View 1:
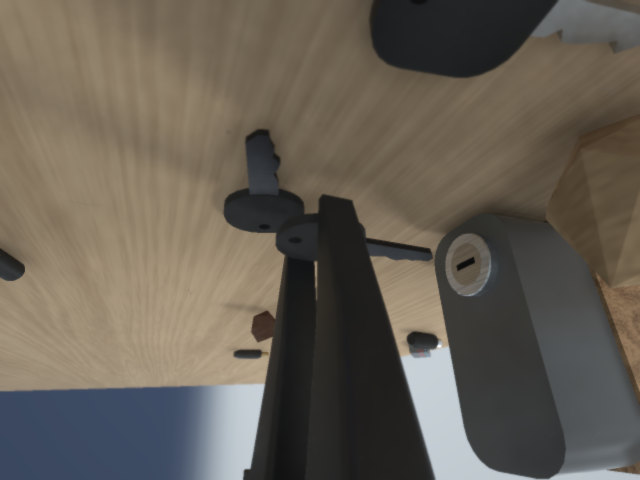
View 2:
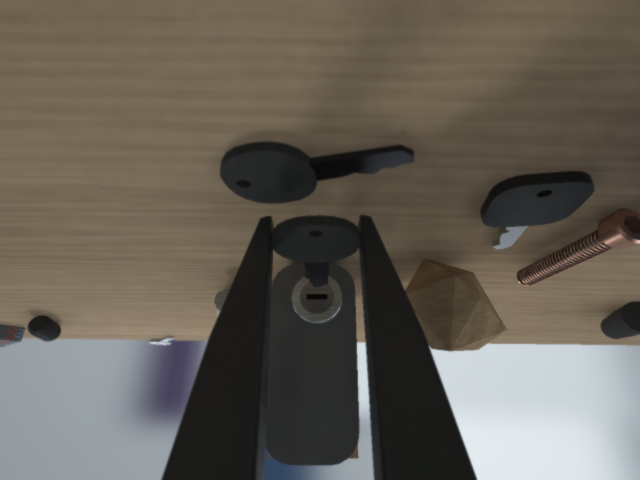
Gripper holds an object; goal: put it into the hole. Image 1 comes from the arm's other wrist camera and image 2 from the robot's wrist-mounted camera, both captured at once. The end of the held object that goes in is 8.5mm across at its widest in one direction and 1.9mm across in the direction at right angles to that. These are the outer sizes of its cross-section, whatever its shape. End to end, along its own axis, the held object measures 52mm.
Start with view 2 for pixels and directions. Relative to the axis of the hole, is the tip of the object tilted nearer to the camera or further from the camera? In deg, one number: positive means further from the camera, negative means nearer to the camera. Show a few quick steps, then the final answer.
Tip at (316, 284)
50 mm back along its center line: (315, 222)
If it were straight, that would be at (311, 229)
The difference has a component of 6.2 px further from the camera
At about 3.38 px/mm, that's 6.2 / 3.38 = 1.8 mm
Its rear end leans asin(1.8 / 50) = 2° that way, so its tip points nearer to the camera
Answer: -2
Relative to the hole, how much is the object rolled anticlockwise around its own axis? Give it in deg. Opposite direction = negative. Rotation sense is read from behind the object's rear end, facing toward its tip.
1
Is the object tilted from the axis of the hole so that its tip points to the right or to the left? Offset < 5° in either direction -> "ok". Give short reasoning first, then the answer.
Tip at (316, 284)
50 mm back along its center line: (315, 222)
If it were straight, that would be at (311, 229)
The difference has a component of 5.4 px to the right
At about 3.76 px/mm, that's 5.4 / 3.76 = 1.4 mm
Its rear end leans asin(1.4 / 50) = 2° that way, so its tip points to the left
Answer: ok
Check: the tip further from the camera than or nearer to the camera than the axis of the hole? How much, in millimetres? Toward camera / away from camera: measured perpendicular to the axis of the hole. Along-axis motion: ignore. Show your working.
View 2: tip at (316, 284), hole at (316, 296)
View 1: tip at (430, 257), hole at (465, 264)
Let g be the gap along the axis, d the offset away from view 2's camera, and s the offset to the right in view 2
s ≈ 0.4 mm
In view 2 it looks 4.7 mm out along the axis: 0.26 g + 0.97 d = 4.7
In view 1 it looks 10.9 mm out along the axis: 0.75 g + 0.33 d - 0.57 s = 10.9
Solving: g = 14.4 mm, d = 1.0 mm
Answer: further, 1.0 mm
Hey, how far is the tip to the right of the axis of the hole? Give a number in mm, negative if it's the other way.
0.4
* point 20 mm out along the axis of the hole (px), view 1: (415, 259)
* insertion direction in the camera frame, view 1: [0.94, 0.11, 0.33]
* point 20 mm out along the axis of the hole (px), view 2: (315, 282)
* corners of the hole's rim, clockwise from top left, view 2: (306, 294), (327, 294), (327, 299), (306, 299)
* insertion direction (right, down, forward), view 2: [0.02, 0.42, 0.91]
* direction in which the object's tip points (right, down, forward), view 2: [-0.01, 0.45, 0.89]
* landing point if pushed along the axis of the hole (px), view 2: (317, 294)
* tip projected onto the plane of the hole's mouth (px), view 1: (465, 261)
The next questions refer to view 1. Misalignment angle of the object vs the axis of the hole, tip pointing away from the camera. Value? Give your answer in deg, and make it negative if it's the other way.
0
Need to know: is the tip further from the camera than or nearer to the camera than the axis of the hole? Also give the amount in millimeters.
further, 0.2 mm
